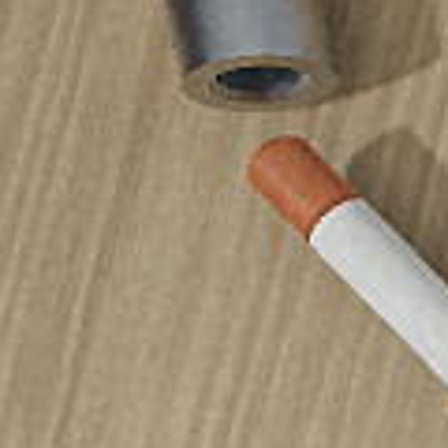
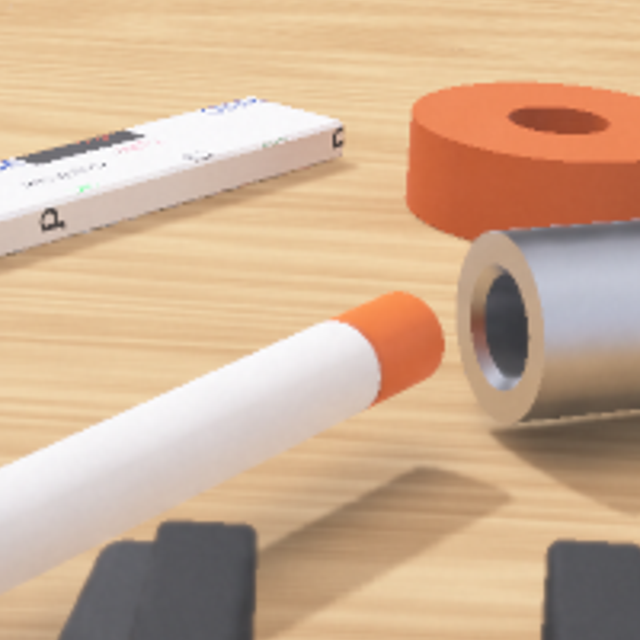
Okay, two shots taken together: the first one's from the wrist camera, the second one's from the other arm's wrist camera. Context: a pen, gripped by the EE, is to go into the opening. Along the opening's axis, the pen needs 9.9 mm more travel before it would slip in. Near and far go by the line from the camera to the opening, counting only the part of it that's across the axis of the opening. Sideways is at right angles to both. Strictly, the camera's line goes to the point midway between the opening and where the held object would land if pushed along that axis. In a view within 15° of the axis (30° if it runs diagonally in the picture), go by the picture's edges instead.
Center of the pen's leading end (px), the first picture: (272, 156)
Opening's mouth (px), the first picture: (261, 84)
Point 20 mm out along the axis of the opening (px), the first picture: (291, 227)
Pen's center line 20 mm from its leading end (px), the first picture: (374, 260)
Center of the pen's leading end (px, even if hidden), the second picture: (409, 334)
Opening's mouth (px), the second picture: (499, 327)
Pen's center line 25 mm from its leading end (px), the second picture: (269, 402)
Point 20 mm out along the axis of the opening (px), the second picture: (320, 344)
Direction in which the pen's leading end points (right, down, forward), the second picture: [0.46, -0.27, 0.84]
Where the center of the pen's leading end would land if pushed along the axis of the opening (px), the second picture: (496, 326)
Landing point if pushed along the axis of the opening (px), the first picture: (257, 86)

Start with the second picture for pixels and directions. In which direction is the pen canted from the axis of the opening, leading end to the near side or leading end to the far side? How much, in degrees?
31° to the far side

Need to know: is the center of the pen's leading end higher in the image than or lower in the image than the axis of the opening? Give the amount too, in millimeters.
0.1 mm higher

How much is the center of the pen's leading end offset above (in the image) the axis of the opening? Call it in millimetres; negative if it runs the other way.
0.1
